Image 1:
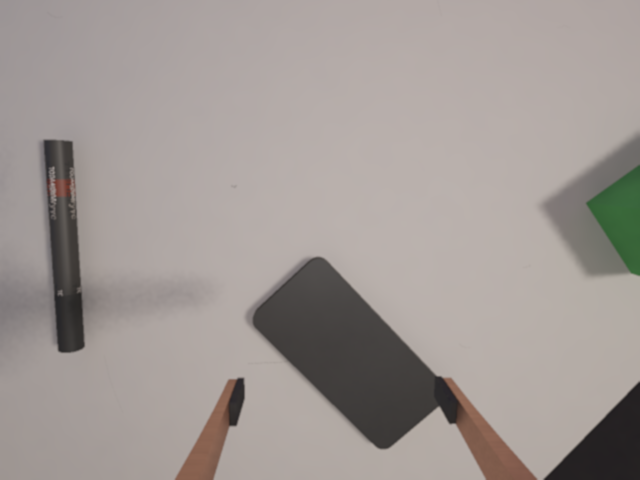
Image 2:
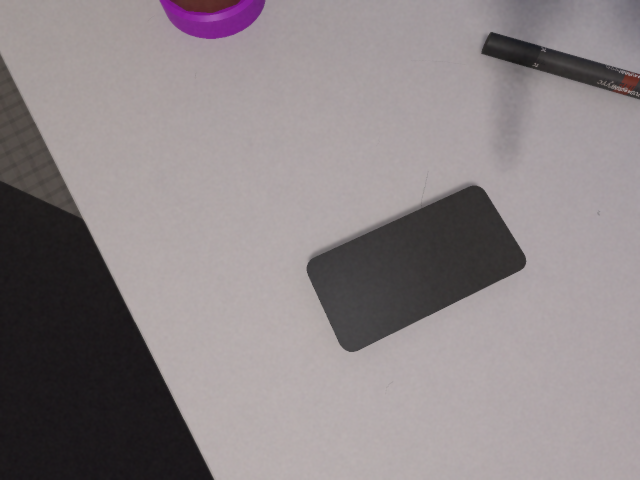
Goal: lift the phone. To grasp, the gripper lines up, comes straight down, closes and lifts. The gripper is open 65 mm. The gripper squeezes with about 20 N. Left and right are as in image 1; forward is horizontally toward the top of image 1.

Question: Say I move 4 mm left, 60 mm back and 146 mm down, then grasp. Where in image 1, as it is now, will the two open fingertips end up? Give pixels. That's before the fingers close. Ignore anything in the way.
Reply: (274, 361) and (365, 360)

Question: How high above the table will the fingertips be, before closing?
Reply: 5 mm

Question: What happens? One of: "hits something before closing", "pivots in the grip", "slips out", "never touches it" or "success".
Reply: hits something before closing

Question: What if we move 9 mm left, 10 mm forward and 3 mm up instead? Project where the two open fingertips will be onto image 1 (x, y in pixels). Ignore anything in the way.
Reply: (217, 364) and (412, 363)

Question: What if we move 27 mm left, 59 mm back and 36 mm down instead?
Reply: (200, 470) and (345, 468)

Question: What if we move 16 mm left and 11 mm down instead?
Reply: (206, 373) and (383, 371)

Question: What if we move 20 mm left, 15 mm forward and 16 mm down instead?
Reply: (196, 328) and (370, 327)
